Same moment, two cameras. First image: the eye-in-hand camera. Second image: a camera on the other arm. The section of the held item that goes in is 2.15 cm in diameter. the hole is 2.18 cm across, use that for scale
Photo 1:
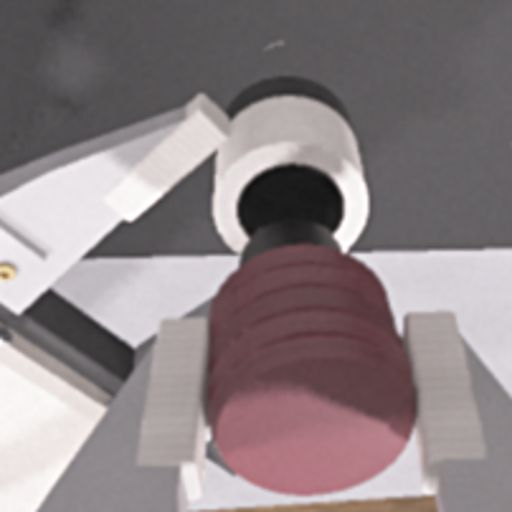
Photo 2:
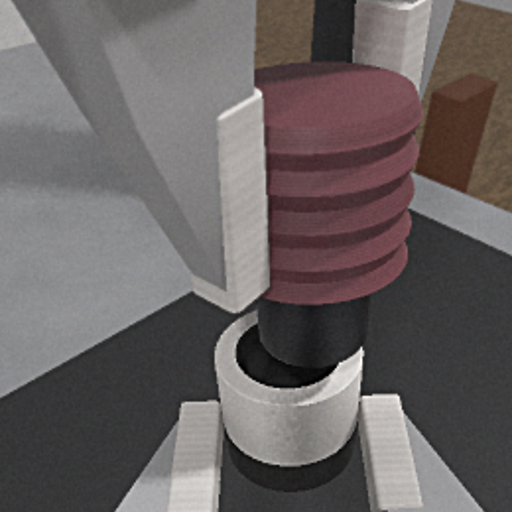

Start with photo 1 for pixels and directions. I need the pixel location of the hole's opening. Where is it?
(291, 210)
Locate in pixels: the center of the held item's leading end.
(291, 261)
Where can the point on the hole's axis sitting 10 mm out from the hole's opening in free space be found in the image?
(293, 239)
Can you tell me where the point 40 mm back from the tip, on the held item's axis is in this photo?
(312, 404)
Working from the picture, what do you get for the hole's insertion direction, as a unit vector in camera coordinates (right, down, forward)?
[-0.04, -0.61, 0.79]
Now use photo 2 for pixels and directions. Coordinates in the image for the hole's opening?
(288, 350)
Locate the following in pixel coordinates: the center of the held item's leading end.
(313, 334)
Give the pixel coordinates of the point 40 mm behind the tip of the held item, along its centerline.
(311, 129)
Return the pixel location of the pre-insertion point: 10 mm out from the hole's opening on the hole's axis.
(287, 313)
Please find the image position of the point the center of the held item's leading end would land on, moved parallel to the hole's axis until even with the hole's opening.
(312, 364)
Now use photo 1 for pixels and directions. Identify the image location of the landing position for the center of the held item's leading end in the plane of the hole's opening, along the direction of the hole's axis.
(289, 237)
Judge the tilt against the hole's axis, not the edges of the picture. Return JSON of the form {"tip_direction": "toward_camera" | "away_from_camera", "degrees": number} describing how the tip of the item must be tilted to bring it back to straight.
{"tip_direction": "toward_camera", "degrees": 3}
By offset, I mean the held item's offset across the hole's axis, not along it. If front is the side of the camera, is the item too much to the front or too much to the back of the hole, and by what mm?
Too much to the back, 6.8 mm.
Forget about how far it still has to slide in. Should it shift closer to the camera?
Yes
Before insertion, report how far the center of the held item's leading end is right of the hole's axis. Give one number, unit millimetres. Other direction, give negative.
-0.7
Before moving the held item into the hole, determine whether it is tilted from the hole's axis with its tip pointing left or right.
Left
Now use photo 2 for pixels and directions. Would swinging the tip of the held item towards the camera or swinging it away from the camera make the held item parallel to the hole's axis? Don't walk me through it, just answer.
Away
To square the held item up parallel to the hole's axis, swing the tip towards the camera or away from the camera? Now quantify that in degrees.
Away, 4 deg
